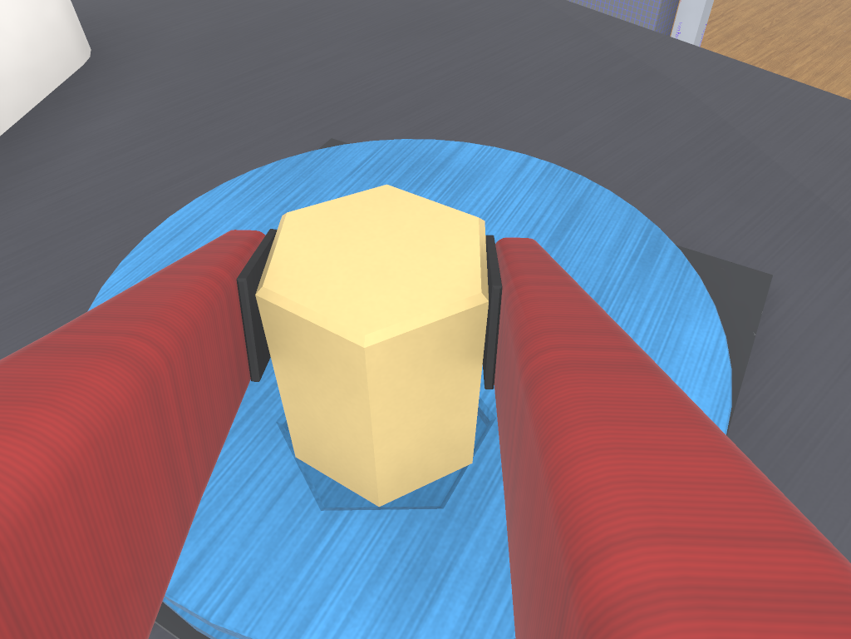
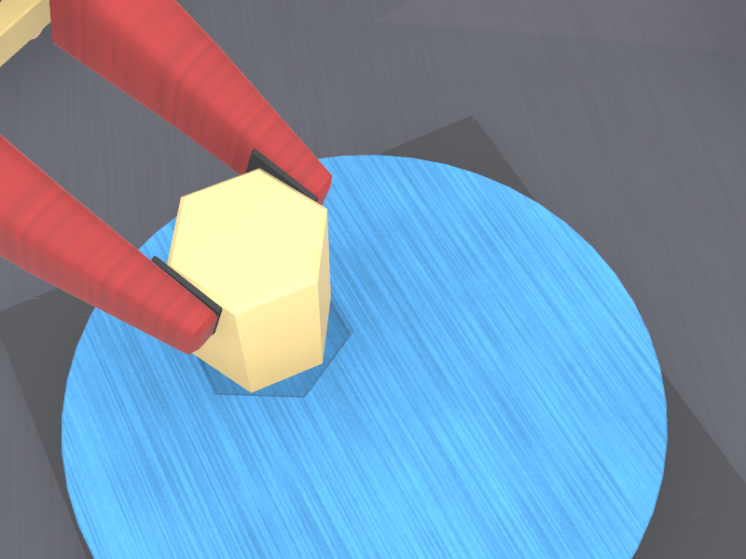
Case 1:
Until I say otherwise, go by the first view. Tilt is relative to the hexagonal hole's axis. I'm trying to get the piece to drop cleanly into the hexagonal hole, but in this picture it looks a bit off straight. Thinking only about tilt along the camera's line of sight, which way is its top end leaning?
Away from the camera
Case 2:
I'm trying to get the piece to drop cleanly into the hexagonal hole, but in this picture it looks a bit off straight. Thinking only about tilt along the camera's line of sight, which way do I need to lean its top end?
Toward the camera
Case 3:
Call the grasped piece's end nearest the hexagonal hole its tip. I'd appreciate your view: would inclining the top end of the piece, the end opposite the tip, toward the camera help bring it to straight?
Yes
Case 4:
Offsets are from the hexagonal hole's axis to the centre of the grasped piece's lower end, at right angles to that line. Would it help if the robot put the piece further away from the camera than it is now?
Yes
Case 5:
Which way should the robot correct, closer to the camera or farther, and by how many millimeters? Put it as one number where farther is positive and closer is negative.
+1.1 mm
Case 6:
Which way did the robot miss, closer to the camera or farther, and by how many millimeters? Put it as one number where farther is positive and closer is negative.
-1.1 mm
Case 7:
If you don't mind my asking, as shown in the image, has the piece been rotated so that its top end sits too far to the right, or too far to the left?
Its top end sits 2° too far to the right.
